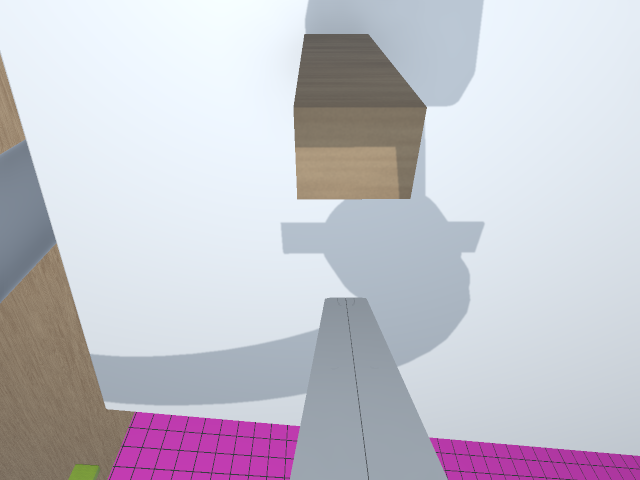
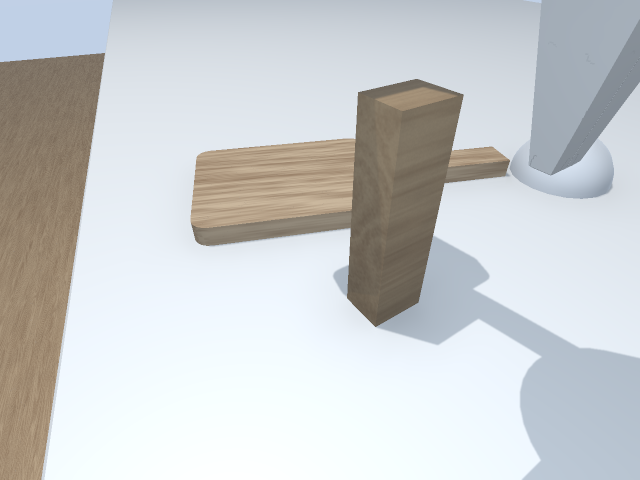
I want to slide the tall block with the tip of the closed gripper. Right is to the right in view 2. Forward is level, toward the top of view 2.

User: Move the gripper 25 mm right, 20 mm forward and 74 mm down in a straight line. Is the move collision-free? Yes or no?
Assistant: Yes
